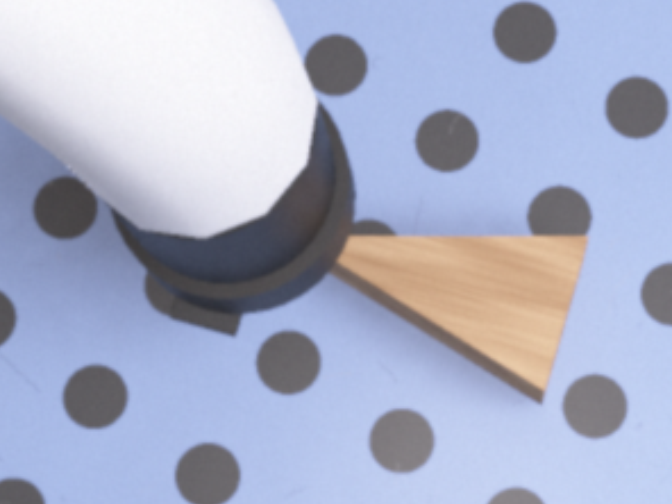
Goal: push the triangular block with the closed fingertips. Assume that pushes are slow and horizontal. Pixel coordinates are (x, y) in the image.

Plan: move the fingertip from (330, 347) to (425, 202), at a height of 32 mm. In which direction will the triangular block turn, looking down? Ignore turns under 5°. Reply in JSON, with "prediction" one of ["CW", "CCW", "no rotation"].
{"prediction": "CW"}

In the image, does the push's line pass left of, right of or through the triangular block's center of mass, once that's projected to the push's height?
Left of it

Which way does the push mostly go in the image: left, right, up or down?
up
